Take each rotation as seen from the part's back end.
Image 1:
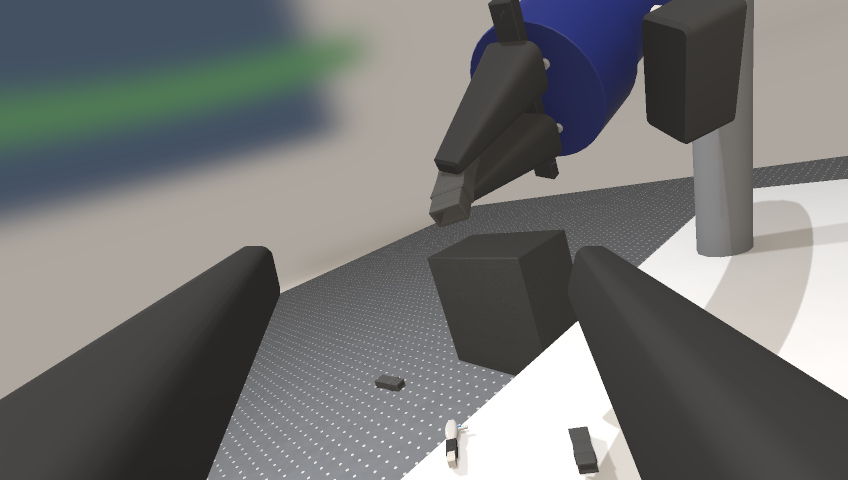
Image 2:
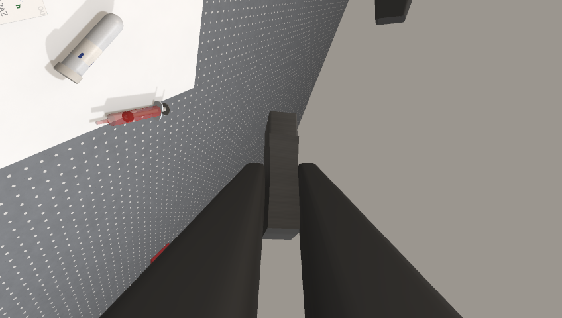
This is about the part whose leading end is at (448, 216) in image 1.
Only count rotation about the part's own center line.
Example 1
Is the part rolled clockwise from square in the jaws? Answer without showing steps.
yes

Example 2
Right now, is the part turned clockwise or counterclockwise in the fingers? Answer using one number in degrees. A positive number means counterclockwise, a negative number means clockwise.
-10
